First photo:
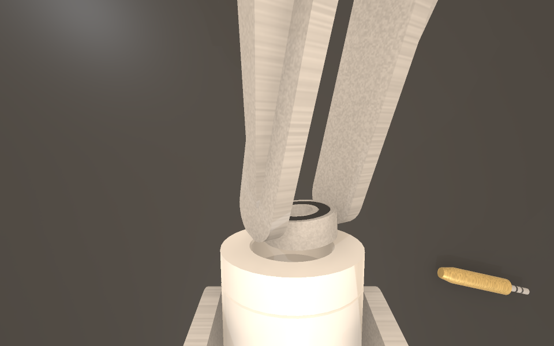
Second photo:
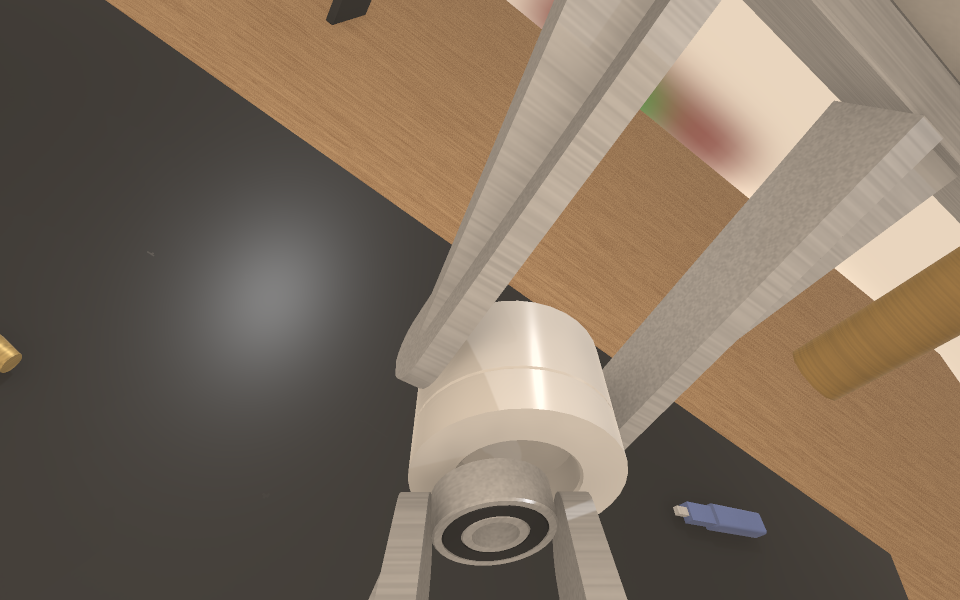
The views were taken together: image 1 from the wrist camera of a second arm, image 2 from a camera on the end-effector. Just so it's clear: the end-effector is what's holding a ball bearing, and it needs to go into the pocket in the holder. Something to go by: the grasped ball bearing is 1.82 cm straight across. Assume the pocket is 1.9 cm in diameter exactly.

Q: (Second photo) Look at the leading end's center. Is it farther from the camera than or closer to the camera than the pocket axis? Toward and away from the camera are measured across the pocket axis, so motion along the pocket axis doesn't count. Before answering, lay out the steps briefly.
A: The second photo: leading end at [490, 494], pocket at [517, 481]
The first photo: leading end at [300, 234], pocket at [291, 244]
Let g be the gap along the axis, d the offset away from the second photo's camera, and s the offset to the right in the second photo
s ≈ -4.2 mm
In the second photo it looks 1.6 mm out along the axis: 0.84 g + 0.55 d + 0.02 s = 1.6
In the first photo it looks 2.1 mm across the axis (right is positive): -0.65 d - 0.76 s = 2.1
Solving: g = 0.9 mm, d = 1.7 mm
=> farther
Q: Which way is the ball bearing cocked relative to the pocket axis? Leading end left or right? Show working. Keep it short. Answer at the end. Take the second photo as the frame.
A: Leading end at [490, 494]
10 mm back along its center line: [499, 560]
If it were straight, that would be at [492, 560]
The difference has a component of 6.6 px right
At about 7.33 px/mm, that's 6.6 / 7.33 = 0.9 mm
Its back end leans asin(0.9 / 10) = 5° that way, so its leading end points left
=> left
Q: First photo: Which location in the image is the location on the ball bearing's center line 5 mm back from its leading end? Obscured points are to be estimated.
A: [298, 215]
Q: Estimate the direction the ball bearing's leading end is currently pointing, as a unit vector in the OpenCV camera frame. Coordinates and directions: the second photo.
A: [-0.10, -0.61, 0.78]
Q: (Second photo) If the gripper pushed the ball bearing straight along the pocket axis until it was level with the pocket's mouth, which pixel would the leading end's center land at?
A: [490, 488]
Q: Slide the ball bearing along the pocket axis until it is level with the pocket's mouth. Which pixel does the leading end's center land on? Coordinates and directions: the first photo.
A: [300, 238]
